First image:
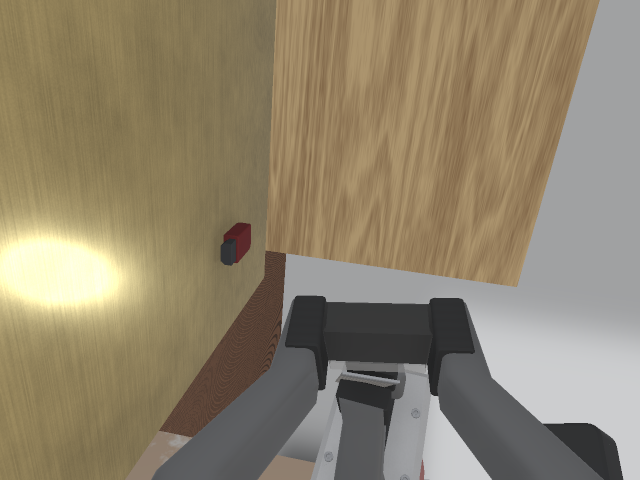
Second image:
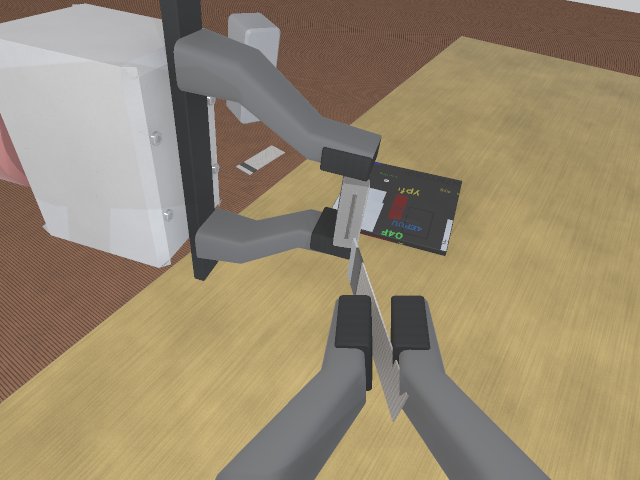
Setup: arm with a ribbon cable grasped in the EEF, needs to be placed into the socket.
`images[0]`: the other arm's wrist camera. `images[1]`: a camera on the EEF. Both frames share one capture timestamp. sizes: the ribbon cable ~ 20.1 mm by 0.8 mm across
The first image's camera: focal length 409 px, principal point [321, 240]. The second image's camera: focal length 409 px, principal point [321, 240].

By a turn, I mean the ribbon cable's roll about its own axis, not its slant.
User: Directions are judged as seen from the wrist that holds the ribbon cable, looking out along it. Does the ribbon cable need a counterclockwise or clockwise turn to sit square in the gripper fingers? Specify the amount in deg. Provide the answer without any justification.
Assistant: Counterclockwise, 10 degrees

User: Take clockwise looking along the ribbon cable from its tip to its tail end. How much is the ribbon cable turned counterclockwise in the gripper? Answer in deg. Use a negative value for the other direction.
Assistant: 10
